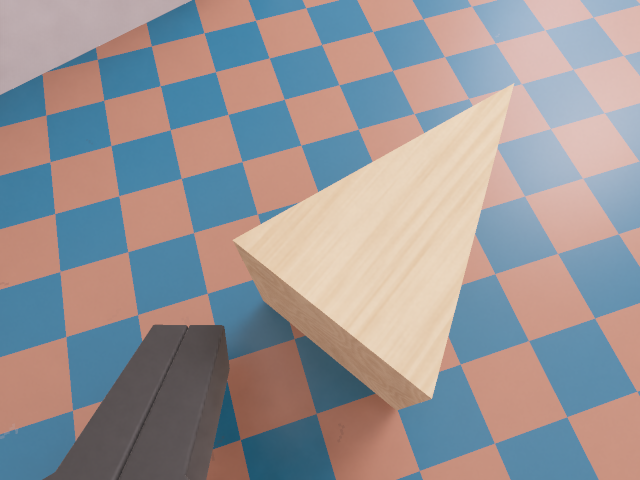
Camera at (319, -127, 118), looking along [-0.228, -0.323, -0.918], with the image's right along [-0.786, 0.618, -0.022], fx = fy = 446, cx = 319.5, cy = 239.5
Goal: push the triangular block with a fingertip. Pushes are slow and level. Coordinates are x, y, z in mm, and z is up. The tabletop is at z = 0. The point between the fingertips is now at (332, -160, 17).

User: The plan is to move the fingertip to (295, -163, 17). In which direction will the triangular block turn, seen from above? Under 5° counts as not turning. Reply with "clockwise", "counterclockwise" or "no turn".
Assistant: clockwise

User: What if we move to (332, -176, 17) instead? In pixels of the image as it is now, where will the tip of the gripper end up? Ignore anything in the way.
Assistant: (155, 291)
